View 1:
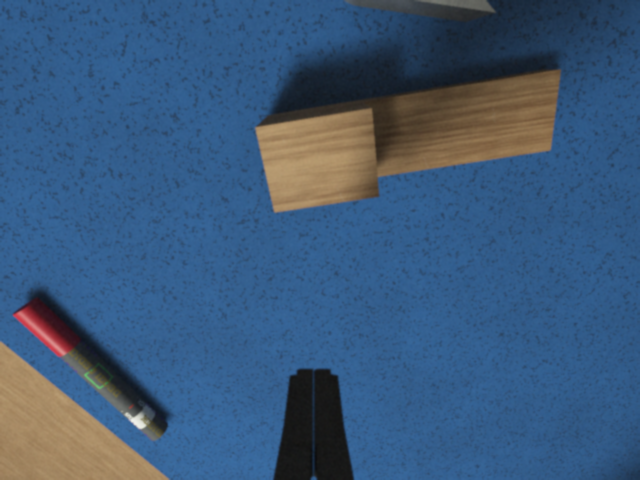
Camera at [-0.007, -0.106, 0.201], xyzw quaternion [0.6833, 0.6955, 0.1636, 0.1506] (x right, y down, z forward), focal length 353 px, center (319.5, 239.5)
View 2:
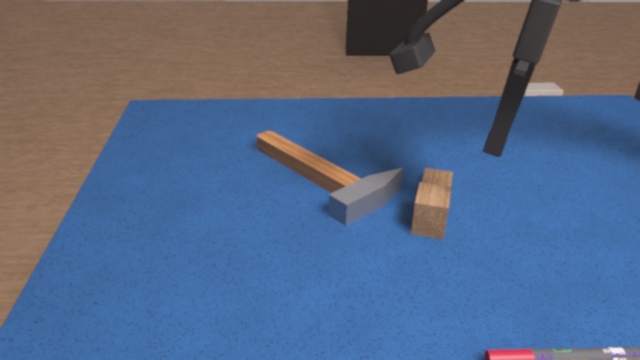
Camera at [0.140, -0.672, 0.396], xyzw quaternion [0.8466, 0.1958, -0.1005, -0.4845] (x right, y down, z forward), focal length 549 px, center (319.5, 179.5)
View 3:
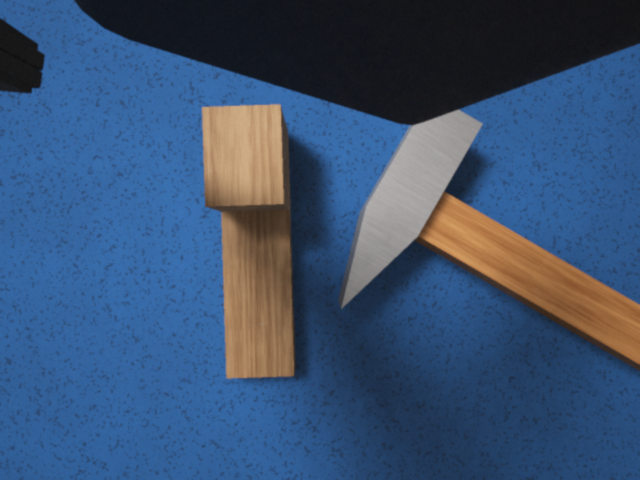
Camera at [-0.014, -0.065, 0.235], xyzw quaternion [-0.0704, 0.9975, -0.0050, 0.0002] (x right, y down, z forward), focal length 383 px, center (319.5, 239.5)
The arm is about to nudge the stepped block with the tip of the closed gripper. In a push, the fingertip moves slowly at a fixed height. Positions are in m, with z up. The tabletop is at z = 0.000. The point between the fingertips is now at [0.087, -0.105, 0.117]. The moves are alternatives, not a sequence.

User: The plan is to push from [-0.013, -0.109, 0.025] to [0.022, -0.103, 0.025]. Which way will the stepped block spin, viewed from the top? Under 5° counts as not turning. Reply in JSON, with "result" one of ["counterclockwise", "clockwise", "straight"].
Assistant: {"result": "counterclockwise"}

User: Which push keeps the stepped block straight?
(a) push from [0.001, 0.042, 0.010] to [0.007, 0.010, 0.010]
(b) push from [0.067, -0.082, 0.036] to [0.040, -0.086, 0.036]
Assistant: (a)

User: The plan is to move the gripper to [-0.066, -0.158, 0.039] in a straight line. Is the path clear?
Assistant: Yes

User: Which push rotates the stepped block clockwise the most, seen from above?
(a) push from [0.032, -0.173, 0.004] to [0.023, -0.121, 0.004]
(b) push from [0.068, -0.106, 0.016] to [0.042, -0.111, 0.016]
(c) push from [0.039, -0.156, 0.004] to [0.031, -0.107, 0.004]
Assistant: (b)

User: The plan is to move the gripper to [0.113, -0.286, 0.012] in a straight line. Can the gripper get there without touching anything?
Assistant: Yes
